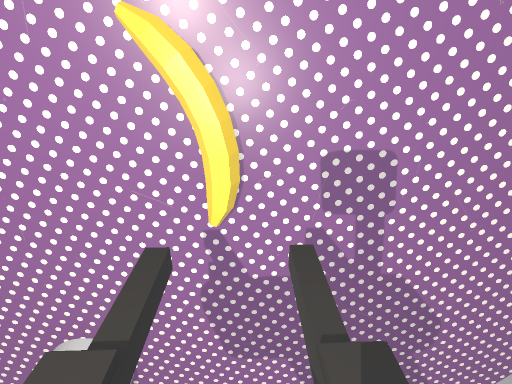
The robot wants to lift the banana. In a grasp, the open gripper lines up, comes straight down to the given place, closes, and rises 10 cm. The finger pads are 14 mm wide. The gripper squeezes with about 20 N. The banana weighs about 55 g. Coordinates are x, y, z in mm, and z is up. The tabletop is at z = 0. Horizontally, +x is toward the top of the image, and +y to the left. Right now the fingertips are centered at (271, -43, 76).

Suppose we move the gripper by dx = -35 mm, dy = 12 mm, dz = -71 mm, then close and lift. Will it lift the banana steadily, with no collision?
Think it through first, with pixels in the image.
Open fingertips: (183, 237) and (260, 236)
Their height above the table: 6 mm
Way in: clear.
Between the pads: nothing. They close 4 mm to the side of it.
Answer: No.

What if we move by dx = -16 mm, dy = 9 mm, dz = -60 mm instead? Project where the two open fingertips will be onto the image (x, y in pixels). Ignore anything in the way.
(182, 224) and (265, 222)

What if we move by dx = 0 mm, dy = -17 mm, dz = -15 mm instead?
(206, 239) and (312, 237)

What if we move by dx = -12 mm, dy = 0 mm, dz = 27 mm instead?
(160, 311) and (295, 307)

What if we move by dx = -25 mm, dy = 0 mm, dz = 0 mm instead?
(177, 290) and (286, 288)
